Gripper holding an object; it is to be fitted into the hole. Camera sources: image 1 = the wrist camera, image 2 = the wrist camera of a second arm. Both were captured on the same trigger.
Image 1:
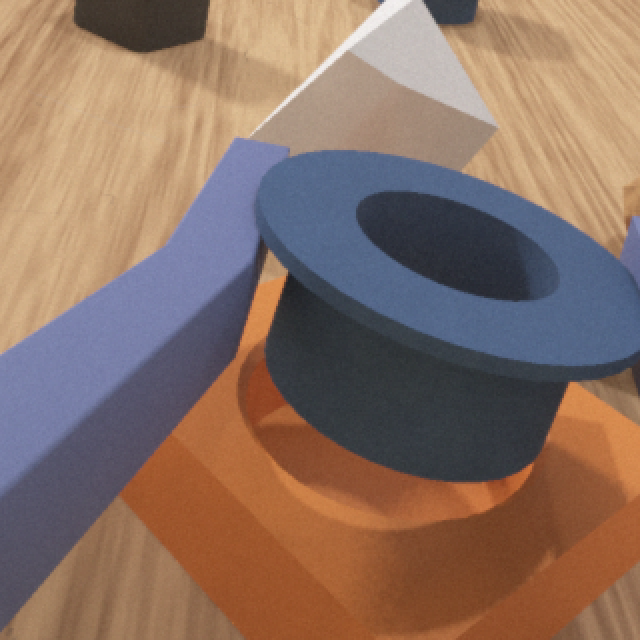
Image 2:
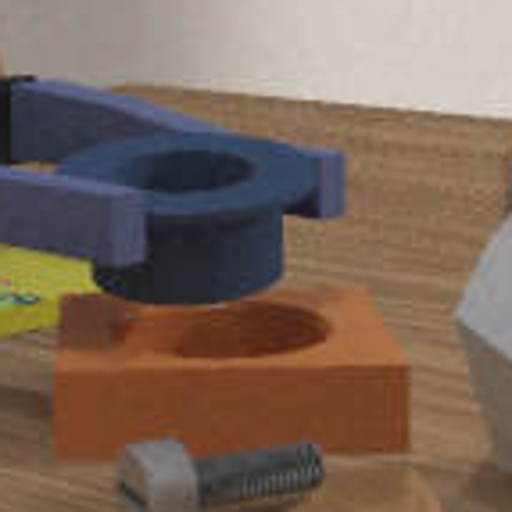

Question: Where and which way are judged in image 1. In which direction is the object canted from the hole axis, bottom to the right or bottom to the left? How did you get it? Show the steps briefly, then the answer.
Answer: Bottom at (406, 381)
10 mm back along its center line: (432, 312)
If it were straight, that would be at (423, 313)
The difference has a component of 8.5 px to the right
At about 8.14 px/mm, that's 8.5 / 8.14 = 1.0 mm
Its upper end leans asin(1.0 / 10) = 6° that way, so its bottom points to the left
Final answer: Left
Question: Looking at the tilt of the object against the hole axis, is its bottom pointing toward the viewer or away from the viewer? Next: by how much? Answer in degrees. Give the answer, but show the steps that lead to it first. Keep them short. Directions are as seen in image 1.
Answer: If it were straight, the object would be seen about 55° from end-on
It's seen about 60° from end-on
Its upper end leans 60 - 55 = 5° away from the viewer, so its bottom points toward the viewer
Final answer: 5° toward
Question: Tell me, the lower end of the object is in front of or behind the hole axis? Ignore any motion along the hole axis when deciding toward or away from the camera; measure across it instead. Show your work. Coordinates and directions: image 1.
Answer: Image 1: bottom at (406, 381), hole at (395, 401)
Image 2: bottom at (187, 270), hole at (219, 327)
Let g be the gap along the axis, d the offset away from image 1's camera, and s the offset to the right in image 1
s ≈ 0.8 mm
In image 1 it looks 2.7 mm out along the axis: 0.8 g + 0.59 d = 2.7
In image 2 it looks 10.9 mm out along the axis: 0.97 g - 0.2 d - 0.16 s = 10.9
Solving: g = 9.6 mm, d = -8.5 mm
Final answer: In front
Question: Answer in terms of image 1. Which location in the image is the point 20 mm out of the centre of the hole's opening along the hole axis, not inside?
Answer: (425, 275)
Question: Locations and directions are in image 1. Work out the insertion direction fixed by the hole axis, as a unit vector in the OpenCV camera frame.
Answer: [-0.21, 0.92, 0.32]
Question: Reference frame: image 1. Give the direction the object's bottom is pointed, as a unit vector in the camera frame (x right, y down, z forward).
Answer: [-0.32, 0.92, 0.24]
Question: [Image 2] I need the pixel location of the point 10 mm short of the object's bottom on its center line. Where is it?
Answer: (186, 220)
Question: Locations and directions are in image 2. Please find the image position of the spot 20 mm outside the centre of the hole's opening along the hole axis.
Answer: (219, 223)
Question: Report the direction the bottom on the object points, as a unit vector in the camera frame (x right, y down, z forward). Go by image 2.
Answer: [0.03, 0.96, 0.28]
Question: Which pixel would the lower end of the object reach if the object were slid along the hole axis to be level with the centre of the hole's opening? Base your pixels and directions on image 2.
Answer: (187, 319)
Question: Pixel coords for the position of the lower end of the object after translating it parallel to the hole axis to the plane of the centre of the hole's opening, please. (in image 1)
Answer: (391, 443)
